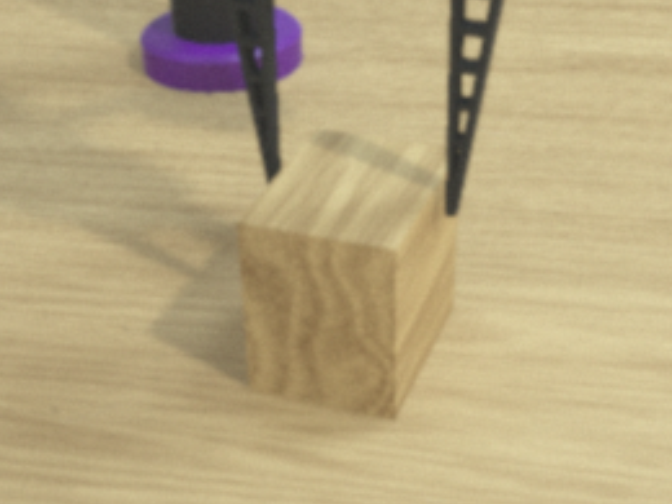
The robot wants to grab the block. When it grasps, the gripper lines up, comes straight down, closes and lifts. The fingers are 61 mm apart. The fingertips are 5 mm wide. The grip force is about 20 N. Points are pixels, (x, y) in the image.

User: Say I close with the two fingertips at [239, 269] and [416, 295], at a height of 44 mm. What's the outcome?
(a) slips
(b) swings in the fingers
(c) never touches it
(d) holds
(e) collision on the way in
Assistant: d
